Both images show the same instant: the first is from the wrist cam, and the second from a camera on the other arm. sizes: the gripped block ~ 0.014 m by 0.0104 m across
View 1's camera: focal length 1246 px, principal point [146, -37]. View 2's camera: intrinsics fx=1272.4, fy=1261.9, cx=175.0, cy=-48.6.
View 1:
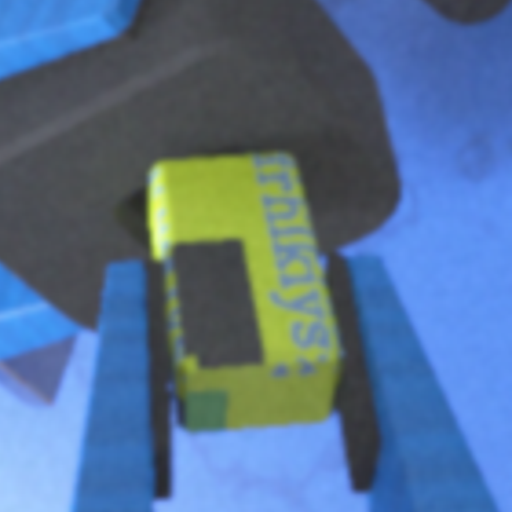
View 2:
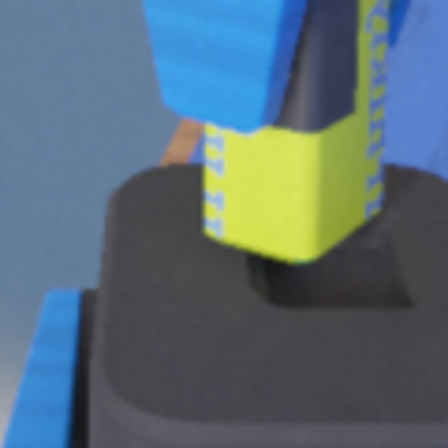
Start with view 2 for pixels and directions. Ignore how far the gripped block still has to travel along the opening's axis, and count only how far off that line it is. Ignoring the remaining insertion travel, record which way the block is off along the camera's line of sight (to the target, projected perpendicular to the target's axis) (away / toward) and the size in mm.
Away, 2.5 mm

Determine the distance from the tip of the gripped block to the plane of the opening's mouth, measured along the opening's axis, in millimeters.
0.7 mm

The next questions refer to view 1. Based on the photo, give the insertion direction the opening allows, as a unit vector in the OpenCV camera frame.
[-0.02, -0.61, 0.79]

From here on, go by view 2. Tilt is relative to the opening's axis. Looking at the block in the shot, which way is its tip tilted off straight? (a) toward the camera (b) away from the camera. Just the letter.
a

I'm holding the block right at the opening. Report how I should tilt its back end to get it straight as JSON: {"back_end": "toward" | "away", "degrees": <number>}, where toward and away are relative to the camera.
{"back_end": "toward", "degrees": 4}

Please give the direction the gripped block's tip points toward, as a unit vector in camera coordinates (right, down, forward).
[0.00, 0.98, 0.20]

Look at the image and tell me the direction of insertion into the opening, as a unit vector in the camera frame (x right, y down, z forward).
[0.00, 0.96, 0.27]

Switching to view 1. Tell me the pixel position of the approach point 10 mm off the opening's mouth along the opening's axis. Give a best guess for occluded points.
[218, 291]

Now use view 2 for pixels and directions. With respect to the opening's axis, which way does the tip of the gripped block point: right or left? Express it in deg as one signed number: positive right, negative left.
1

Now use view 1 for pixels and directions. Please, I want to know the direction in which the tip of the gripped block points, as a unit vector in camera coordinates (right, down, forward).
[-0.08, -0.58, 0.81]

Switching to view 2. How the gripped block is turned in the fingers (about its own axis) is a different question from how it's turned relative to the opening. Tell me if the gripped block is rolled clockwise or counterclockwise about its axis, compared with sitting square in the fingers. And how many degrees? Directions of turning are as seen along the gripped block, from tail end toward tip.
0°

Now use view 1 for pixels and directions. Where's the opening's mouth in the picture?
[212, 211]

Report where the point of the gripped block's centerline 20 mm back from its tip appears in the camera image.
[252, 356]

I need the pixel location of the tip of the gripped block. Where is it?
[221, 189]

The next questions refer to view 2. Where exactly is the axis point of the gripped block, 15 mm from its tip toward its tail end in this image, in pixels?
[298, 55]

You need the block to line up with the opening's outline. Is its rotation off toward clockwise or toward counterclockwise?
It's off toward clockwise.

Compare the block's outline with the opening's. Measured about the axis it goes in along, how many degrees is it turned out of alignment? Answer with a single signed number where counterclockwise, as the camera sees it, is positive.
-35 degrees

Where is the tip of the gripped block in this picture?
[295, 225]

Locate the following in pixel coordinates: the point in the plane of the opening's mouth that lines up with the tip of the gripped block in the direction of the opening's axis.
[294, 233]

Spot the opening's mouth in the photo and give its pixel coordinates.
[332, 250]

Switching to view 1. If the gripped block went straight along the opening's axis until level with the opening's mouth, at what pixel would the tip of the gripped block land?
[220, 184]

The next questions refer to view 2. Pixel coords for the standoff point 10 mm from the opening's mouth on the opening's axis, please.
[337, 139]
